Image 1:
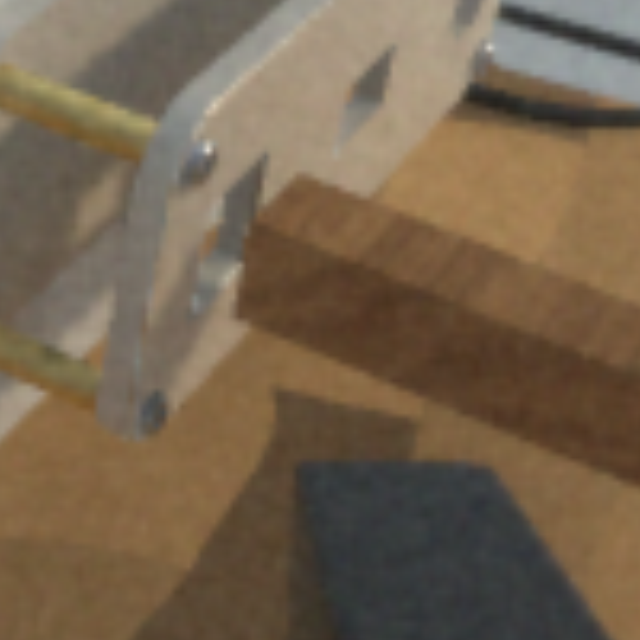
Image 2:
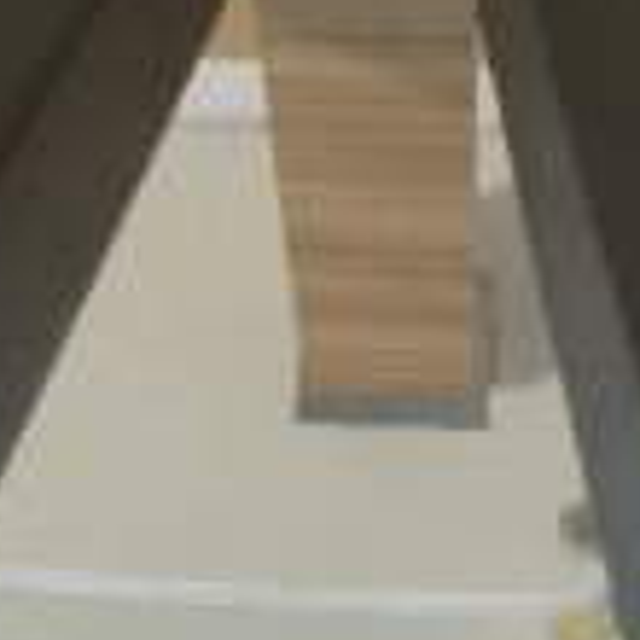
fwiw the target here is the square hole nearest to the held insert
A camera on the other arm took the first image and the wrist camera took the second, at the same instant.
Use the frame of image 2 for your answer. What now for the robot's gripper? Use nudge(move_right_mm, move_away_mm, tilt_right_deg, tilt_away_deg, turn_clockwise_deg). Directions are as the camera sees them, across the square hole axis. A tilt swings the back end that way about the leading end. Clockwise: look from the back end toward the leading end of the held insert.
nudge(0.4, 0.6, 0, 0, 0)
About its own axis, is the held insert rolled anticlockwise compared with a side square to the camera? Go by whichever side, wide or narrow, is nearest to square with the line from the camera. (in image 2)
no
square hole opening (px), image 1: (229,236)
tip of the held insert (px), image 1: (265,244)
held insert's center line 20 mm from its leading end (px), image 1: (430,310)
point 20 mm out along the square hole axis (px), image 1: (391,301)
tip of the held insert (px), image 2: (392,325)
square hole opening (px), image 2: (398,341)
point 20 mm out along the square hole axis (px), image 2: (390,222)
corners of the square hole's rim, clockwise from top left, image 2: (313,263), (489,267), (487,422), (301,417)
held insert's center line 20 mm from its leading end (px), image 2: (385,200)
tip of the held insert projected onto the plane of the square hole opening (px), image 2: (393,348)
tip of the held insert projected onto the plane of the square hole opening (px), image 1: (231,230)
